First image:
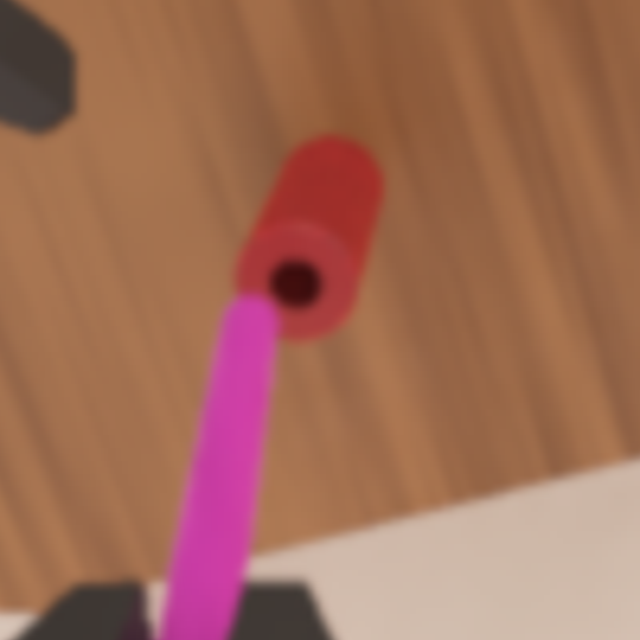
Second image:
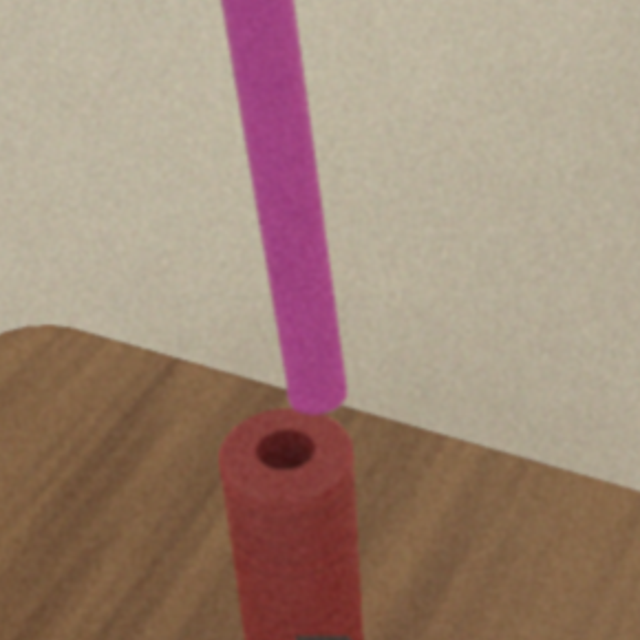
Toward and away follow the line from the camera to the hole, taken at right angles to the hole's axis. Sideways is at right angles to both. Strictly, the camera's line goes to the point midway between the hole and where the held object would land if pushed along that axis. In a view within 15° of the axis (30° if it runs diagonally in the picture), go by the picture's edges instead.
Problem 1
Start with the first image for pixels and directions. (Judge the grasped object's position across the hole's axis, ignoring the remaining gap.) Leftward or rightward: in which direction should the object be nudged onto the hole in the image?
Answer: Rightward
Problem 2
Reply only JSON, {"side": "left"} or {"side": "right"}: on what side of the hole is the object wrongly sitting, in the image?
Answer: {"side": "left"}
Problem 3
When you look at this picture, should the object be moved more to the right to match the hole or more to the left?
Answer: right
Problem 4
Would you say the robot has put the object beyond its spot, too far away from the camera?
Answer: Yes
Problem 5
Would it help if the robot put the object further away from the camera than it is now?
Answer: No
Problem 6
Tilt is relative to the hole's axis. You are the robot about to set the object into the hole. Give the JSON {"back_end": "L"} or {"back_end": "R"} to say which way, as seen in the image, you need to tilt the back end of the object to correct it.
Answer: {"back_end": "L"}
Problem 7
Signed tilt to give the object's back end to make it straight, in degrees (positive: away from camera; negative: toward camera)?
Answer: +2°
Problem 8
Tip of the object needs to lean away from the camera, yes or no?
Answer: No
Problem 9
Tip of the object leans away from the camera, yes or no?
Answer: Yes
